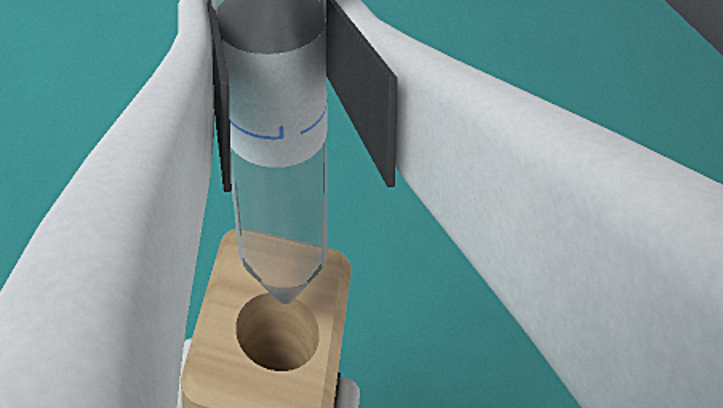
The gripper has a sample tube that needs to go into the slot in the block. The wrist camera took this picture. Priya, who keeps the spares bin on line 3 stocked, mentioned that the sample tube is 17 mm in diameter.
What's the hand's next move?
Tilt the sample tube's rear end 4° right, pivoting on its tip. Shift the sample tube 1.1 mm left and 1.4 mm closer to the camera. Then push it straight in.
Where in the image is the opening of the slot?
(277, 330)
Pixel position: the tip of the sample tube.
(285, 294)
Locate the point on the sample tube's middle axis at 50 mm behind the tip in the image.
(275, 120)
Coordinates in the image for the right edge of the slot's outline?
(319, 336)
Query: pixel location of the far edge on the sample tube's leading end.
(285, 285)
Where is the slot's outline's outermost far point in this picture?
(279, 293)
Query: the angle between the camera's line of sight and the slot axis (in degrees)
31°
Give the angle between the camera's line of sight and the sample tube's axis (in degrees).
33°
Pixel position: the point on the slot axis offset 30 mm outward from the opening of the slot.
(283, 241)
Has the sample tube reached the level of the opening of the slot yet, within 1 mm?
no
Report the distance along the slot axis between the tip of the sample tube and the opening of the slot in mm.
10.9 mm
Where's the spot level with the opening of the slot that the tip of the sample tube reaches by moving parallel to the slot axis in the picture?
(282, 324)
